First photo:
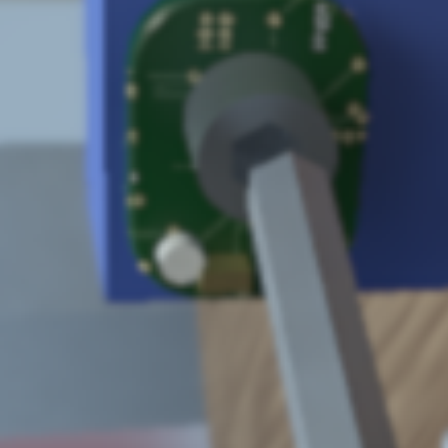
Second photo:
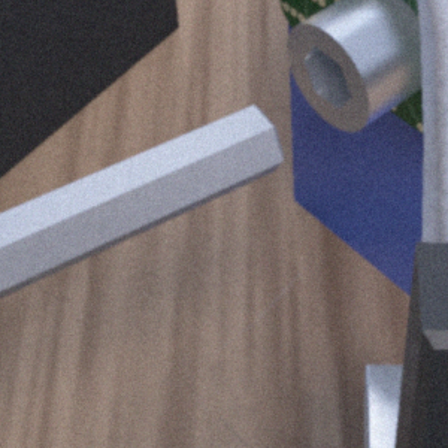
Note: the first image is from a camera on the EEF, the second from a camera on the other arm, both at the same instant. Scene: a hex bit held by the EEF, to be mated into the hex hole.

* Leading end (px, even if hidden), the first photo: [285, 185]
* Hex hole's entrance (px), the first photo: [267, 159]
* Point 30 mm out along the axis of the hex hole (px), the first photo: [315, 286]
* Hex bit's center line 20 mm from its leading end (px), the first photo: [312, 301]
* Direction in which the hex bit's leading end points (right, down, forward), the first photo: [-0.17, -0.66, 0.73]
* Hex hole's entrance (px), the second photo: [327, 78]
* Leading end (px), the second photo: [267, 137]
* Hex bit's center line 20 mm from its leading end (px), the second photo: [123, 201]
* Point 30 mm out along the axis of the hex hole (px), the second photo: [143, 194]
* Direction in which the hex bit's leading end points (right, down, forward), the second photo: [0.80, -0.34, 0.49]
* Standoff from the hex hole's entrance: 13.1 mm
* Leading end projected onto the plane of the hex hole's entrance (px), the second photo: [343, 88]
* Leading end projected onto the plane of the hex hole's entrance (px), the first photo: [266, 134]
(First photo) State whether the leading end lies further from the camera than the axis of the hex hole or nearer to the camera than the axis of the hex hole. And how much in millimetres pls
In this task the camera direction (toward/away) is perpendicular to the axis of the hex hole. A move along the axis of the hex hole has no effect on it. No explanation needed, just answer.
3.0 mm nearer
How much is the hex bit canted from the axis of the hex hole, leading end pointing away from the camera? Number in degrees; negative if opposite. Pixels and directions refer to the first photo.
-8
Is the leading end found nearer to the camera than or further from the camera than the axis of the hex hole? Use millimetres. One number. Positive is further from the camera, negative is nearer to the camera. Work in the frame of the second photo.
-2.1
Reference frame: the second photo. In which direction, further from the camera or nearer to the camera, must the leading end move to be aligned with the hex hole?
Further
